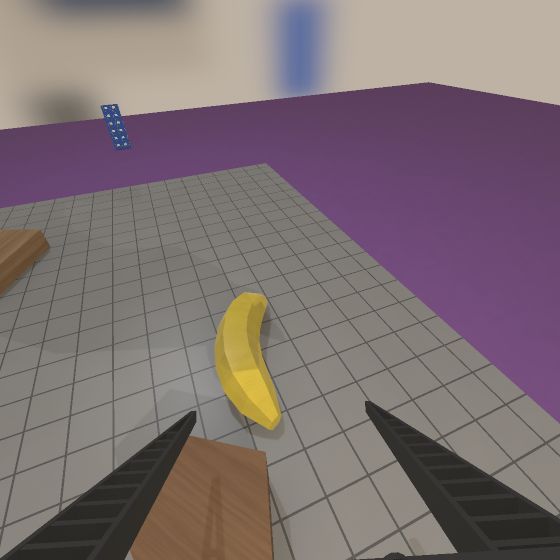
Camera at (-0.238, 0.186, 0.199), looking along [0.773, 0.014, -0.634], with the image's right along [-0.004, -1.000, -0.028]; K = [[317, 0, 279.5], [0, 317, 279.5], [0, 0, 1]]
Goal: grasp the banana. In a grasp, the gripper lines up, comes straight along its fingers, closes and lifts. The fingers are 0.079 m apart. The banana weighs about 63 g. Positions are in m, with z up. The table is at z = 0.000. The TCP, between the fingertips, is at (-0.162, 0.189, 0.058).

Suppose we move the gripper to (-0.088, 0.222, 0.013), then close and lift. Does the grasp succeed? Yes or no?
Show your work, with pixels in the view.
Open fingertips: (183, 350) and (290, 344)
Their height above the table: 0.013 m
Way in: clear.
The fingers overlap it by 0.027 m from their tips.
Width at the pads: 0.033 m
Once gripped, the pads press on it about 5° from head-on.
Weight: about 63 g
Center of mass: (243, 344)
The pads can hold that.
Answer: Yes

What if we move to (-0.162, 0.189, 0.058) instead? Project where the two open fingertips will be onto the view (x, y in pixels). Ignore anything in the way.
(196, 415) and (365, 406)

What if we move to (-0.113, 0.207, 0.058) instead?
(182, 335) and (316, 328)

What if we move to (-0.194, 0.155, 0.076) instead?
(265, 476) and (488, 463)

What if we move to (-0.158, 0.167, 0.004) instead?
(254, 454) and (388, 446)
